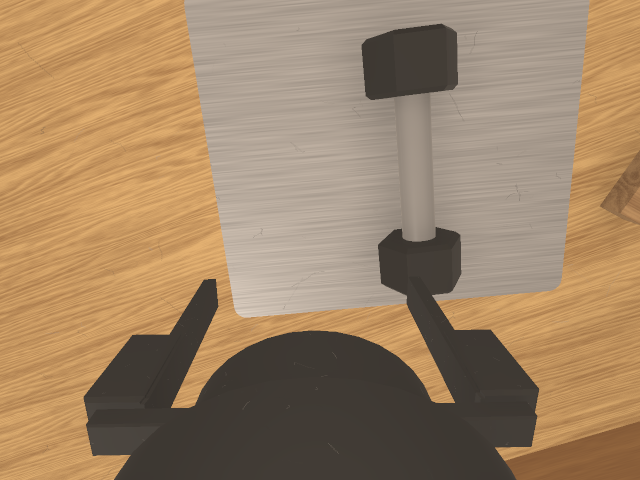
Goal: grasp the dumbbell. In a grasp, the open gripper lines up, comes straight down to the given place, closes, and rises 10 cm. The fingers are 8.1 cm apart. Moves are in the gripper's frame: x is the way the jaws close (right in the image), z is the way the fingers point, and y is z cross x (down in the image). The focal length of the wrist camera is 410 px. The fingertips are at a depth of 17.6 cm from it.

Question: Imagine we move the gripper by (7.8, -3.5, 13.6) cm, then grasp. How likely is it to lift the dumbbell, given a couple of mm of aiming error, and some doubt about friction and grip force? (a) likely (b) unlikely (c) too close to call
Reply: a

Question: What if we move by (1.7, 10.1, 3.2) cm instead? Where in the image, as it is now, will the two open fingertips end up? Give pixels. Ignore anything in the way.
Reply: (272, 427) and (412, 425)

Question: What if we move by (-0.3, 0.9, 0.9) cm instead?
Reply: (217, 302) and (395, 300)
